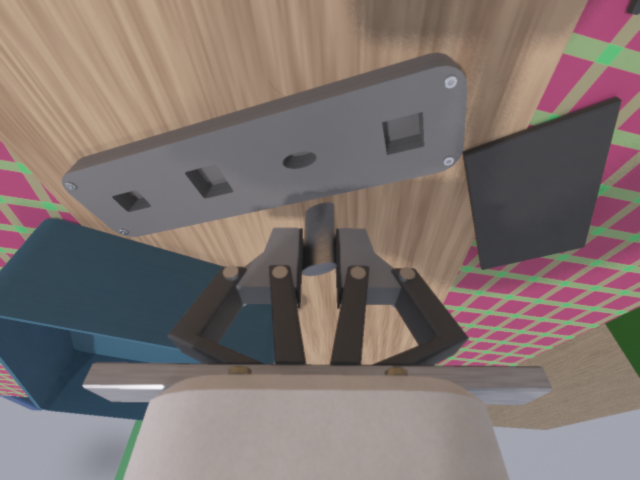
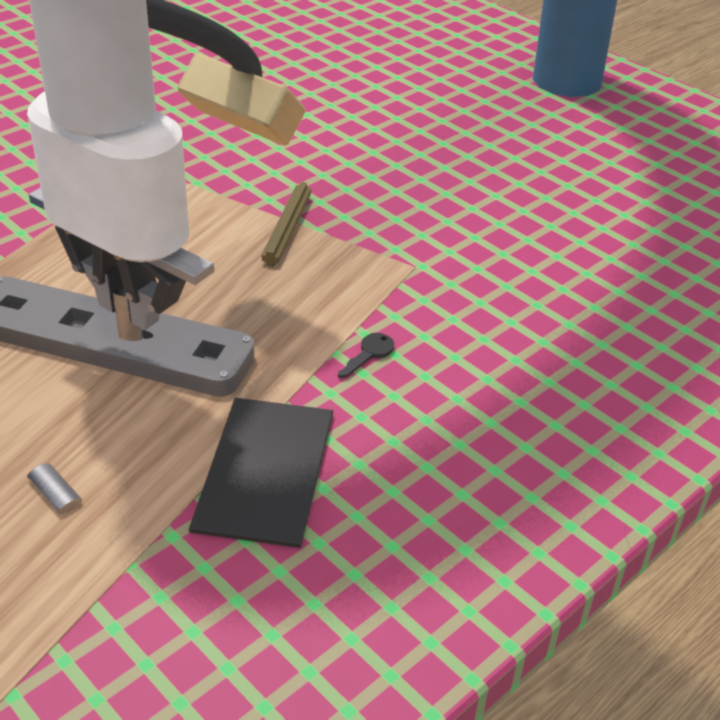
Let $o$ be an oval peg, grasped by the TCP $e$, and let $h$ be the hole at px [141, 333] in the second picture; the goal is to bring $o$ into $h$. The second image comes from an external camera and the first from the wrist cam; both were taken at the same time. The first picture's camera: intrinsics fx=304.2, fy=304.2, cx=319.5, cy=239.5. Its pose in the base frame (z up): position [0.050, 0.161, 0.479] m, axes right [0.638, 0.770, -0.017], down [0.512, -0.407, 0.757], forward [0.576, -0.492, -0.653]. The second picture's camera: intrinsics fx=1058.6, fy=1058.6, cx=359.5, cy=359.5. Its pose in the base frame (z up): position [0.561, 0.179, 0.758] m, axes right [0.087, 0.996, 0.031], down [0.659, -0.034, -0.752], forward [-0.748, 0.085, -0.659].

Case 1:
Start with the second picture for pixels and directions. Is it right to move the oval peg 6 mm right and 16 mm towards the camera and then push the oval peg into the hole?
No. That move goes the wrong way. Turn the oval peg 10.4° clockwise, as seen from its tail end. Shift the oval peg 6 mm right and 16 mm away from the camera. Then push it straight in.

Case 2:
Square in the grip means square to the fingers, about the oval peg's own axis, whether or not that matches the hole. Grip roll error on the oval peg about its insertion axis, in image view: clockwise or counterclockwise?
counterclockwise

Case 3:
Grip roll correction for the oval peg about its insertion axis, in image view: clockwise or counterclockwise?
clockwise

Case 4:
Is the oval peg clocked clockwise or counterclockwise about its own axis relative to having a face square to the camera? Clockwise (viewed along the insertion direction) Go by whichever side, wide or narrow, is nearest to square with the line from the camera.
clockwise
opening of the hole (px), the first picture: [299, 160]
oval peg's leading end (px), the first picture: [319, 209]
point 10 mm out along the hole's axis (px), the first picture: [297, 175]
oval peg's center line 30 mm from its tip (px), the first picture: [319, 269]
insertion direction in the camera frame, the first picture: [0.02, -0.76, 0.65]
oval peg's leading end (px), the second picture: [130, 337]
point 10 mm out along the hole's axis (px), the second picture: [139, 320]
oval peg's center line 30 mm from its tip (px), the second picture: [124, 293]
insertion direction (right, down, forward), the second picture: [-0.03, 0.75, 0.66]
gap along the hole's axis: 12 mm
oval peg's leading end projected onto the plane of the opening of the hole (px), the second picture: [133, 354]
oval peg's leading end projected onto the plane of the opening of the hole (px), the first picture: [320, 190]

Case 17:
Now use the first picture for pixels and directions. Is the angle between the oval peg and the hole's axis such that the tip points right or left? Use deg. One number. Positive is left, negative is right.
0.7
